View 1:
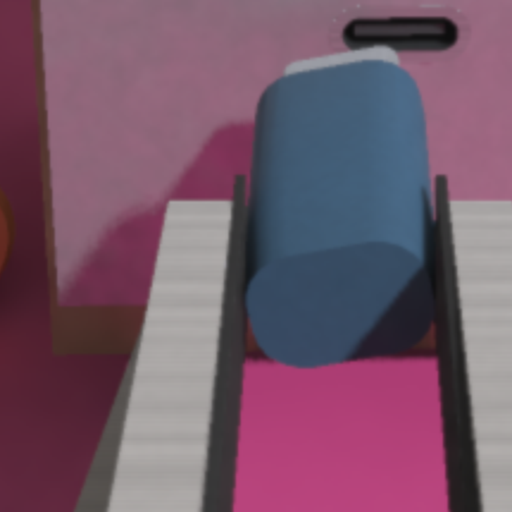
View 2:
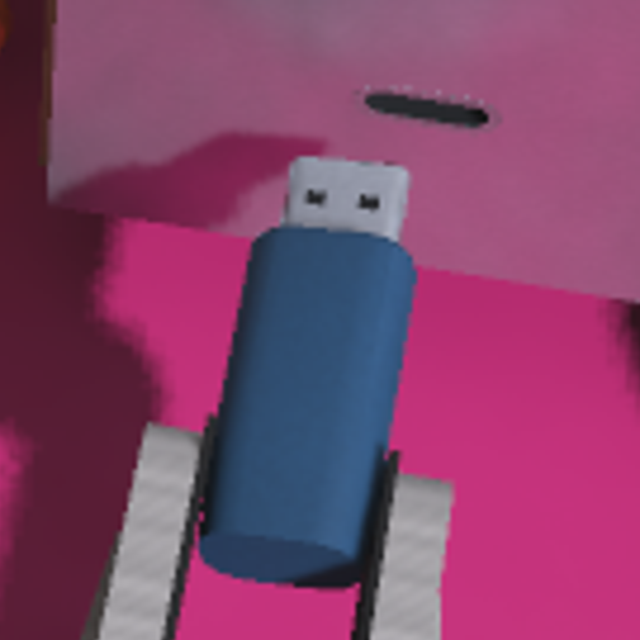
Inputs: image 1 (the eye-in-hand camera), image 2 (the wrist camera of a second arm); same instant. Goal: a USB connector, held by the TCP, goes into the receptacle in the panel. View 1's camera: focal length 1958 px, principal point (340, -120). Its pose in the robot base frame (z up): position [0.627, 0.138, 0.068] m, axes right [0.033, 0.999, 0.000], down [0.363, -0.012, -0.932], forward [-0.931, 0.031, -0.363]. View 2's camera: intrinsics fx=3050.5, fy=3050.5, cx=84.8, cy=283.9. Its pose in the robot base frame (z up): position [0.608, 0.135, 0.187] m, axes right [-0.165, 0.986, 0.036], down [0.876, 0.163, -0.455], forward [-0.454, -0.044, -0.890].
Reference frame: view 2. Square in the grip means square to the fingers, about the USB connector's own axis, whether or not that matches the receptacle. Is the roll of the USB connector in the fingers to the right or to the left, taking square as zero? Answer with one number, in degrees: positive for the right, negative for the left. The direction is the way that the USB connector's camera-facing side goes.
-11
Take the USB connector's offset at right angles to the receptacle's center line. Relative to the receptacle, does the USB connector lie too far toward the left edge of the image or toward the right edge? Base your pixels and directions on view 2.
It lies too far toward the left edge.
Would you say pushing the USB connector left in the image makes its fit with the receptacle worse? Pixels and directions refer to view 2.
Yes
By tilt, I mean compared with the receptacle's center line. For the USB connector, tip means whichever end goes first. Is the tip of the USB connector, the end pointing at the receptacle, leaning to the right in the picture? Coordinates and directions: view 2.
Yes
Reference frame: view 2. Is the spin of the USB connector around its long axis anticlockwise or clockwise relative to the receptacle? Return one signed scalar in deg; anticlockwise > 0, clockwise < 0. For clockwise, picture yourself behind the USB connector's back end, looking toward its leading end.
11
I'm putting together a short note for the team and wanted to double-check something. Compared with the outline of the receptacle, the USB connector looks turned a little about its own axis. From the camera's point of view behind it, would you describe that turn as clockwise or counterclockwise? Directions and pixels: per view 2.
Counterclockwise
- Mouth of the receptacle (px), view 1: (400, 34)
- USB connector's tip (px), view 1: (340, 68)
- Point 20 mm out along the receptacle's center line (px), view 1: (419, 171)
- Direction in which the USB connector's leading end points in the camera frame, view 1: [0.00, -0.36, 0.93]
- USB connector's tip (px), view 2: (351, 168)
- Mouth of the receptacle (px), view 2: (426, 109)
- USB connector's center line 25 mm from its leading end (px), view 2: (290, 497)
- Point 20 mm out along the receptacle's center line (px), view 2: (392, 365)
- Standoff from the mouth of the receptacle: 5.7 mm
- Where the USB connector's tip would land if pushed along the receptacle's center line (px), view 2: (361, 97)
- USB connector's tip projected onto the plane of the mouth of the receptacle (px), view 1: (338, 32)
